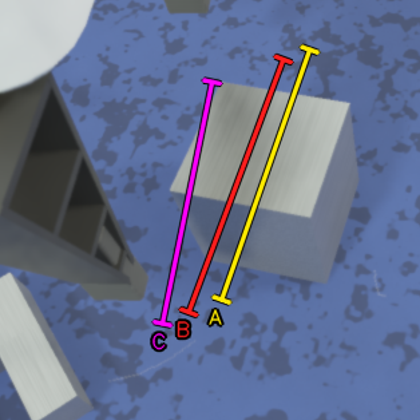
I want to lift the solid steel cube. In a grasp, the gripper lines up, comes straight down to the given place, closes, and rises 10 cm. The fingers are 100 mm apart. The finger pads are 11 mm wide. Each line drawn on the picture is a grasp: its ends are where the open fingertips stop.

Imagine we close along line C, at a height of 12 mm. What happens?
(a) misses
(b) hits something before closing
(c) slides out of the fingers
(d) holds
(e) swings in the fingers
c
